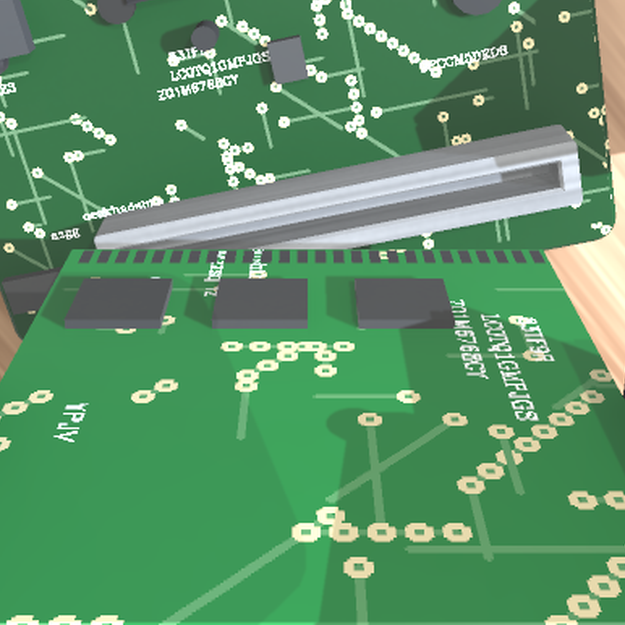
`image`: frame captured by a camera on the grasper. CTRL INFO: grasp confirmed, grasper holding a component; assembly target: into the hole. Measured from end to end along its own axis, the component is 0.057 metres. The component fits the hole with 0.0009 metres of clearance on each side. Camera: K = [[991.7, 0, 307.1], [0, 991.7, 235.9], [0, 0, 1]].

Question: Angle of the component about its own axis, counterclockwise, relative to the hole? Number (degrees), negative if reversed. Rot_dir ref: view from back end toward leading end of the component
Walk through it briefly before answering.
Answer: Across its leading end, its midline runs from [79, 255] to [535, 255]
Matched to the hole, that would run from [88, 297] to [535, 210]
So it's rolled about 12° clockwise
Final answer: -12
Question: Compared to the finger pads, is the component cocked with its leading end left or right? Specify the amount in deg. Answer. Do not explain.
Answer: 0°
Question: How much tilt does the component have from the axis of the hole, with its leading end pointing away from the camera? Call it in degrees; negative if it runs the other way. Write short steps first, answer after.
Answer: If it were straight, the component would be seen about 24° from end-on
It's seen about 24° from end-on
Its back end leans 24 - 24 = 0°
Final answer: 0
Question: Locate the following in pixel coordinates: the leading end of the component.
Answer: [307, 255]
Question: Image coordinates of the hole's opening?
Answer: [336, 220]
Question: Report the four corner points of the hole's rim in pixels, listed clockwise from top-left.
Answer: [117, 250], [558, 163], [561, 188], [124, 274]
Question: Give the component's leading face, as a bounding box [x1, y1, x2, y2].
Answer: [78, 248, 536, 261]
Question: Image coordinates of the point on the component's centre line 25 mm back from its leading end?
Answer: [307, 368]
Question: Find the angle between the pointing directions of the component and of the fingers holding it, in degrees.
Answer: 0
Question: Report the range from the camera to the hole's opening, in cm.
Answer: 12.2 cm
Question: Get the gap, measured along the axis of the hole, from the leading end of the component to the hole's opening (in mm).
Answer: 10.0
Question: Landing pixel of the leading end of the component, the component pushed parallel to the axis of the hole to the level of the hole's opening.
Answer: [307, 221]
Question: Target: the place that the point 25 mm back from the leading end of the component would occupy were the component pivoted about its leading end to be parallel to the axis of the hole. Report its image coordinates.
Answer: [307, 368]
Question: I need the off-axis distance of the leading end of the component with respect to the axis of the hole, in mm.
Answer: 3.5
